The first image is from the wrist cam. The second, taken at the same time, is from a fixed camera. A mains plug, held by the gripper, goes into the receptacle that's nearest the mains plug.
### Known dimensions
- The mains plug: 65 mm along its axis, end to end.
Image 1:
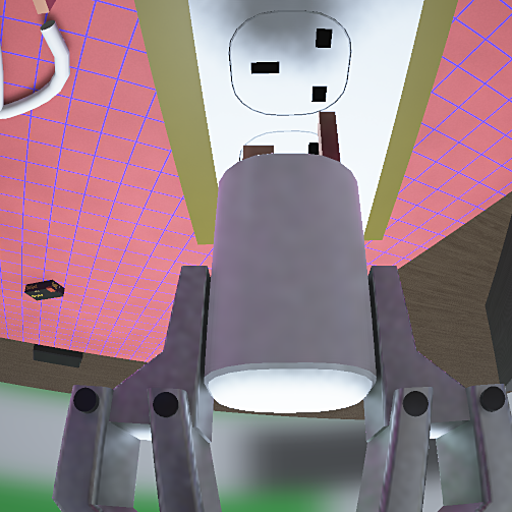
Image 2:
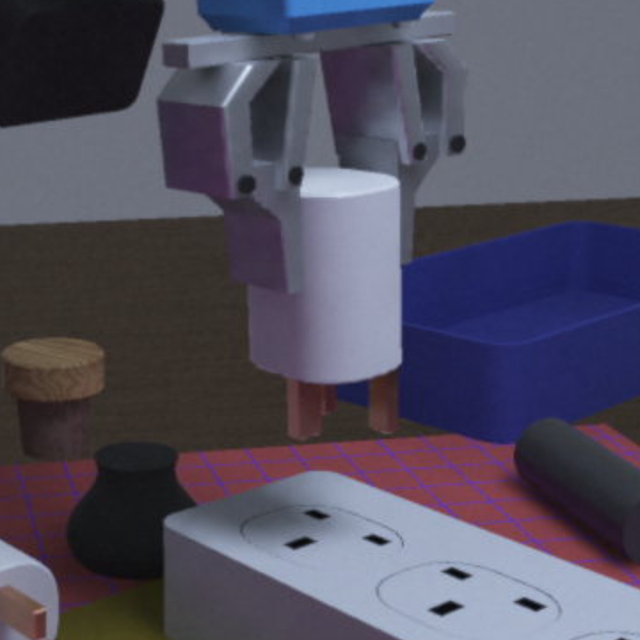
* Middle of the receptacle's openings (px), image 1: (290, 67)
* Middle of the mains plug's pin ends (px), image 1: (287, 148)
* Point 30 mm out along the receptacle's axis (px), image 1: (295, 137)
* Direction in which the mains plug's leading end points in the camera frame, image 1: [0.00, -0.88, 0.47]
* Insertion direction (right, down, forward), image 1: [-0.03, -0.89, 0.46]
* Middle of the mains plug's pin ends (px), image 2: (326, 428)
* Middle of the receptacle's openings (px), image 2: (320, 535)
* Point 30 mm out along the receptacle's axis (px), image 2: (322, 427)
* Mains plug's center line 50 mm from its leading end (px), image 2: (322, 238)
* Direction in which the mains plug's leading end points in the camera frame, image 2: [0.05, 0.98, 0.19]
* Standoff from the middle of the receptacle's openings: 31 mm
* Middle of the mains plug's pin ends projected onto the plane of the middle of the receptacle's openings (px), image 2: (324, 542)
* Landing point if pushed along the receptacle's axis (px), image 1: (283, 76)

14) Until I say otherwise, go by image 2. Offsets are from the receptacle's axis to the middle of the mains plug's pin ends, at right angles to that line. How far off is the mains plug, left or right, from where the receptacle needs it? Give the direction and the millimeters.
1 mm right

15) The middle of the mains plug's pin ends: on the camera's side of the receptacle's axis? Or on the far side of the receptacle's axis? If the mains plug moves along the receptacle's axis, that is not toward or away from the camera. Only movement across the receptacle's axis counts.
Camera's side

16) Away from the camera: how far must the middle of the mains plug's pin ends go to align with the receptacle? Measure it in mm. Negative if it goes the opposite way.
4

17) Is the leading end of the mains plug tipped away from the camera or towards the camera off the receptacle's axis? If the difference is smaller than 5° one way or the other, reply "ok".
ok

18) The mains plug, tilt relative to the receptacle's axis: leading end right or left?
Right

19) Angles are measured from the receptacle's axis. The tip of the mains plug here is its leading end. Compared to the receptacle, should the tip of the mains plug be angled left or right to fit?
Left.
